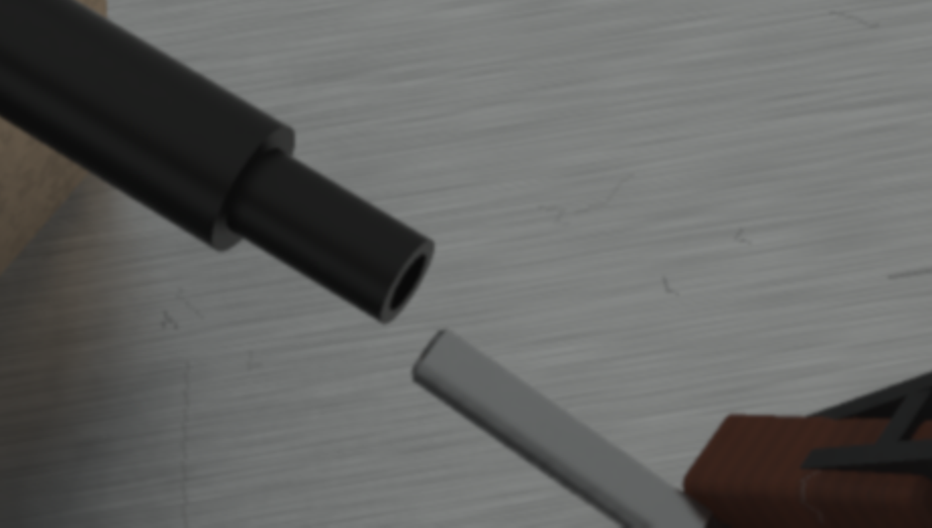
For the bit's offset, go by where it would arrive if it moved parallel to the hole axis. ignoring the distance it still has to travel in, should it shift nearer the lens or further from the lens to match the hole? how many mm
further from the lens, 6 mm
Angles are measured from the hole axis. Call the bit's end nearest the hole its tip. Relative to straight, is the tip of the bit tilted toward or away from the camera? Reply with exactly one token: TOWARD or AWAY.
TOWARD
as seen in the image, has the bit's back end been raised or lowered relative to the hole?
it's been lowered.
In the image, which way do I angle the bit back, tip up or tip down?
Tip down
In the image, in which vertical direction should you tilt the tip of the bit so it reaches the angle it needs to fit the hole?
Down
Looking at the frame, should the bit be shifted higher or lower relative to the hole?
Higher
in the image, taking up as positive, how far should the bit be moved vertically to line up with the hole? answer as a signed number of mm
+4 mm
